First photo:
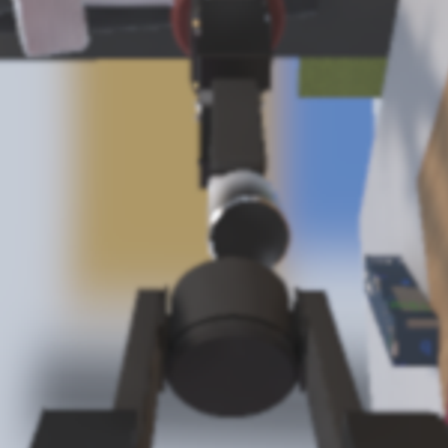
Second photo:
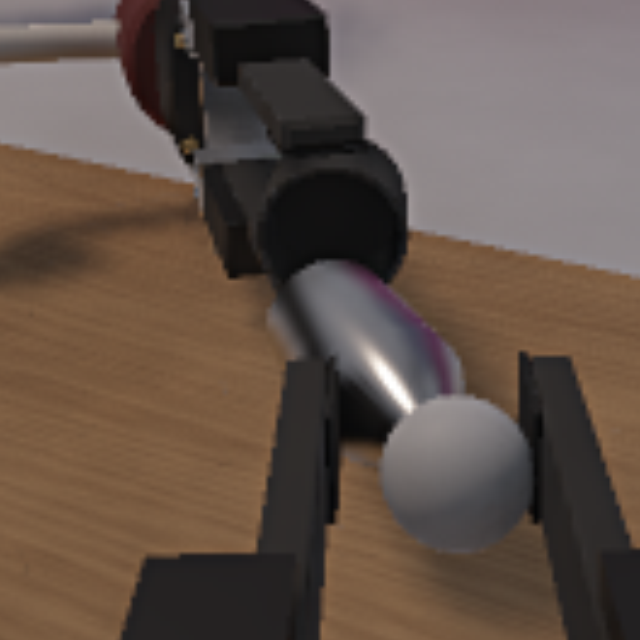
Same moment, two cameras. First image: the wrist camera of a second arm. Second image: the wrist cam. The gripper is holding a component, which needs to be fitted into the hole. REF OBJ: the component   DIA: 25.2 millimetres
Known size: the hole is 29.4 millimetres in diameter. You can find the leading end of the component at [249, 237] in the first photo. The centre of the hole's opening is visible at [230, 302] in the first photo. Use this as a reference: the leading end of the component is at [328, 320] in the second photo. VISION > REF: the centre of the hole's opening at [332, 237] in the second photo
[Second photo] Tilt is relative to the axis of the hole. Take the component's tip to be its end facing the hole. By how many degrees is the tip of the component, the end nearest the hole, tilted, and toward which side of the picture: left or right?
20.8° to the left
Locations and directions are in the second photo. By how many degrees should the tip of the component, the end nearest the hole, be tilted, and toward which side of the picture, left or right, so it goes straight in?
20.8° to the right
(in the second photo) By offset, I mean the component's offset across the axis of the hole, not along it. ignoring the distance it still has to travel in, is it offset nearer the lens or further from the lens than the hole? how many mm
further from the lens, 6.3 mm
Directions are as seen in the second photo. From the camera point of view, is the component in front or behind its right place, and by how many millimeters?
Behind, 6.3 mm
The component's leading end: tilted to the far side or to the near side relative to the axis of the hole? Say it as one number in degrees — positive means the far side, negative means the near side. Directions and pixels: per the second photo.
3.8
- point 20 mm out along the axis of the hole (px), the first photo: [229, 253]
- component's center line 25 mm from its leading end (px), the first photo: [244, 214]
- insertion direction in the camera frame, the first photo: [-0.01, 0.55, -0.84]
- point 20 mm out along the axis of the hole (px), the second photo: [328, 274]
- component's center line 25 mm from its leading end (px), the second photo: [375, 375]
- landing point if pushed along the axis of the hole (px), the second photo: [334, 264]
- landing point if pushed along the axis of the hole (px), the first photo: [253, 302]
